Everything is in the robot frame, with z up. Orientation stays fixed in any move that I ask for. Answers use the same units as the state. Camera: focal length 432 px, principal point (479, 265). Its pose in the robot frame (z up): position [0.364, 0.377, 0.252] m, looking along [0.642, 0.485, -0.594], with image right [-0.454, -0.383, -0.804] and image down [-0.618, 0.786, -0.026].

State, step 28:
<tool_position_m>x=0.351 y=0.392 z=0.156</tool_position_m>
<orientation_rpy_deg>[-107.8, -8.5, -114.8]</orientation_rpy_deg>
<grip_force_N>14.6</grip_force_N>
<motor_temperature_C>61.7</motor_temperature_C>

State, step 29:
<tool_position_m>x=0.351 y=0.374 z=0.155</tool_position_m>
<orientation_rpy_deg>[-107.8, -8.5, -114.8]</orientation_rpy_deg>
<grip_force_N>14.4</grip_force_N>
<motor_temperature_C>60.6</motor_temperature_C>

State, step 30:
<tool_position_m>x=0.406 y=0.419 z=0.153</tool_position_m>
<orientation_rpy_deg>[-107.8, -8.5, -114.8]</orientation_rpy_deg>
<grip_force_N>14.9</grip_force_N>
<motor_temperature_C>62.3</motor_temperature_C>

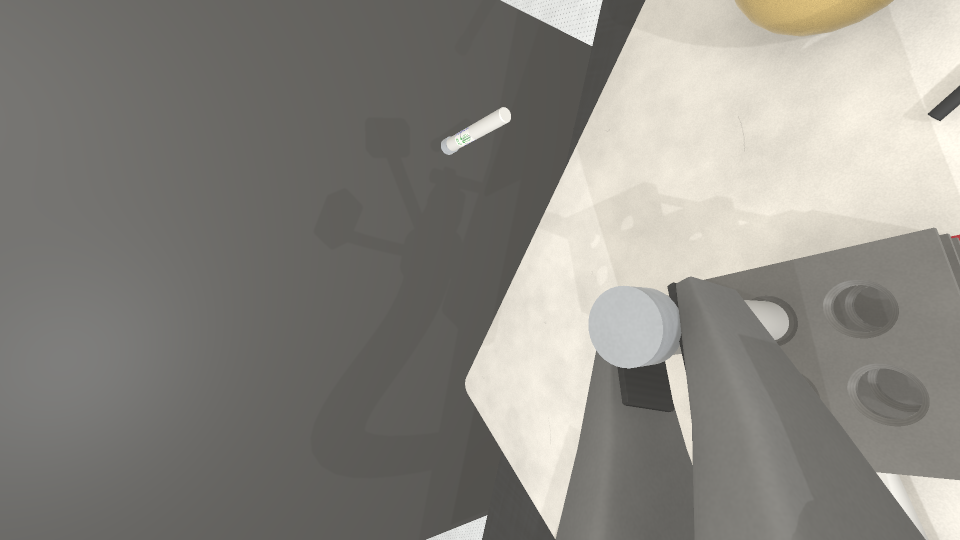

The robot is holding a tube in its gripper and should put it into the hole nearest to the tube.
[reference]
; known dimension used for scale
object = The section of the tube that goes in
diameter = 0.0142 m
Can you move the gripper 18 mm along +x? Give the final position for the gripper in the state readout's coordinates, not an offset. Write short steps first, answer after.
Now at x=0.406 y=0.419 z=0.153
Move by x=0.018 y=0.000 z=0.000
x: 0.406 + 0.018 = 0.424
y: 0.419 + 0.000 = 0.419
z: 0.153 + 0.000 = 0.153
=> x=0.424 y=0.419 z=0.153
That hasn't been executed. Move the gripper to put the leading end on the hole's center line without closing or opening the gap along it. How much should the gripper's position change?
x=0.000 y=0.000 z=0.000
